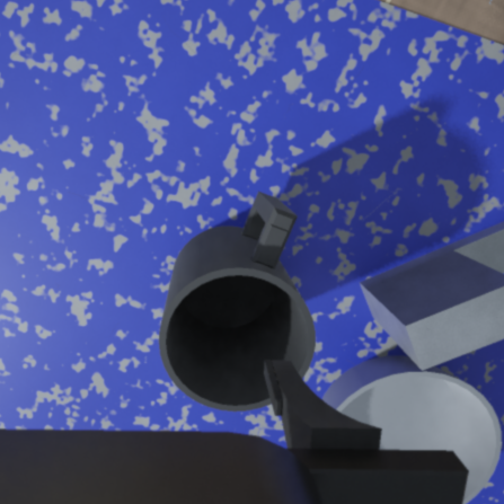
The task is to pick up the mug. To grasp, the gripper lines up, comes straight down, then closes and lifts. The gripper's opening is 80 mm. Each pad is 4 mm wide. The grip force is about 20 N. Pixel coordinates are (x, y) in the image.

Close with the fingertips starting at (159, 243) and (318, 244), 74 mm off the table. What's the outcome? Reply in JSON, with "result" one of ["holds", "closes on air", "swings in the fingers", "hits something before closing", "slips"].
{"result": "holds"}
